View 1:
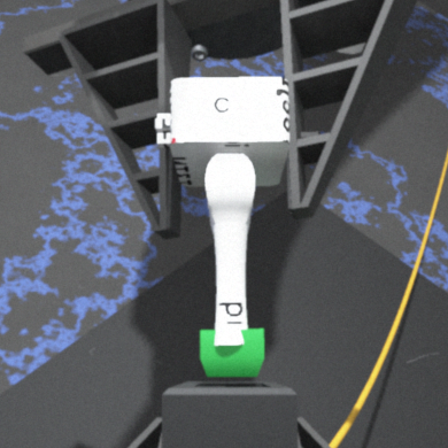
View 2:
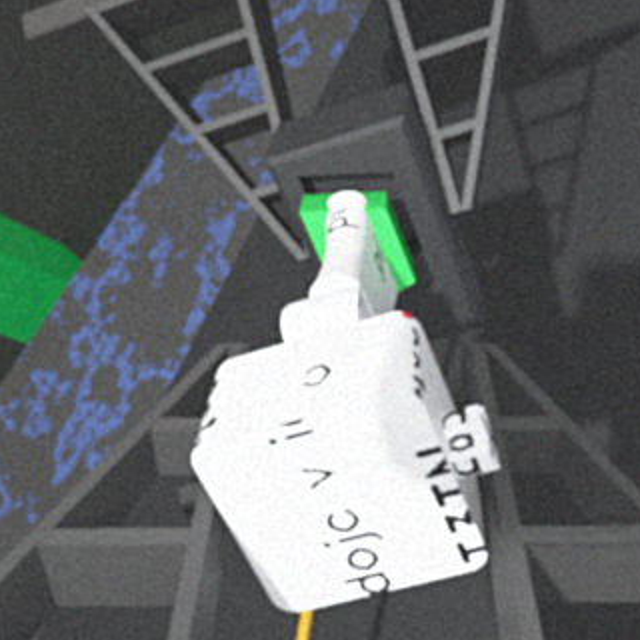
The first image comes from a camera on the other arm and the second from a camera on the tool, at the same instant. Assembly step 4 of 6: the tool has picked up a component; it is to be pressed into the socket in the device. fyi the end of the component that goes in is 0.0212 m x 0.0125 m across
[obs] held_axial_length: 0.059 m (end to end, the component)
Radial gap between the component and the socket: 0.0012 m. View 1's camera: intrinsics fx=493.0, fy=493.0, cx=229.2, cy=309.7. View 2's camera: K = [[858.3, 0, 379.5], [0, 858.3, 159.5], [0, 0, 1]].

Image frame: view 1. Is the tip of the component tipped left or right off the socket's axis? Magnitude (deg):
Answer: 0°

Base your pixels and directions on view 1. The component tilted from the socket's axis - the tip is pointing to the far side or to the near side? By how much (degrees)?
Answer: Far side, 1°

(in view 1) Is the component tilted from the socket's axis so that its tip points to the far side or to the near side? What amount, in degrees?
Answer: Far side, 1°
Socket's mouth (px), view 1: [231, 385]
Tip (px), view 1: [231, 375]
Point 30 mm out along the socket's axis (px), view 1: [231, 247]
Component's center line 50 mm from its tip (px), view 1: [229, 149]
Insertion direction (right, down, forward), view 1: [0.00, 0.99, -0.11]
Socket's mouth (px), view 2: [366, 224]
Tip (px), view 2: [364, 228]
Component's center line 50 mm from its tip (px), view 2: [348, 444]
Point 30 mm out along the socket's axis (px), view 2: [357, 332]
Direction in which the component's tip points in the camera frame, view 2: [0.02, -0.41, 0.91]
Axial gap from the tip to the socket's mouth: 2.0 mm
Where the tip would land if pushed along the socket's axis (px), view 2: [365, 222]
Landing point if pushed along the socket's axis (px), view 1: [231, 385]
